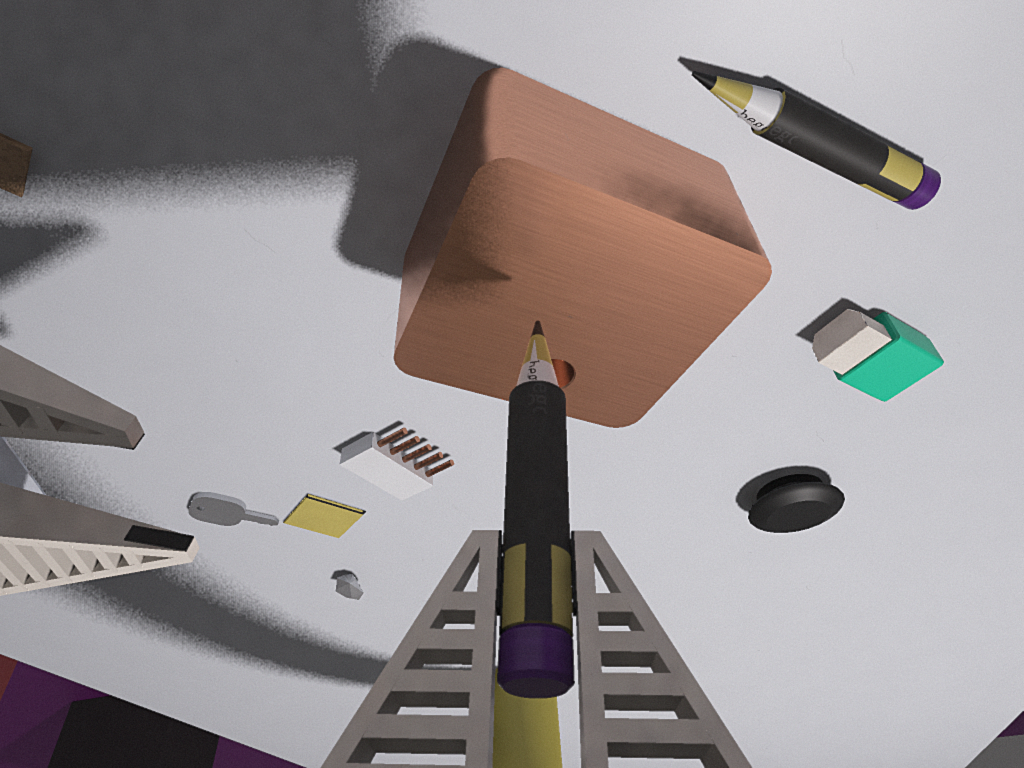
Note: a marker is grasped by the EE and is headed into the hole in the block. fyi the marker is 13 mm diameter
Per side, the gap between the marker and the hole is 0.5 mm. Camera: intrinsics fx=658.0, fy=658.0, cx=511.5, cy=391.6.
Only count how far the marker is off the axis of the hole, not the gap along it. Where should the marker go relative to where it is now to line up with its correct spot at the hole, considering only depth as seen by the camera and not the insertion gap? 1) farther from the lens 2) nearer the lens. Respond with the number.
1
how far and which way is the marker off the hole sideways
2.4 mm left
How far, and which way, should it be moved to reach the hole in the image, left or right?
2.4 mm right
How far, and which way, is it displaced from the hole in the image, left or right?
2.4 mm left
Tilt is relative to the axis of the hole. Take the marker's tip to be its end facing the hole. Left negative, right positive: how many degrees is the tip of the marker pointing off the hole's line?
4°
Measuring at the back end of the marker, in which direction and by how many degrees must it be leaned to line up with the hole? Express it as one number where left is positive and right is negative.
-4°
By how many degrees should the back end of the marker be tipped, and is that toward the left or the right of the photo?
4°, toward the right.
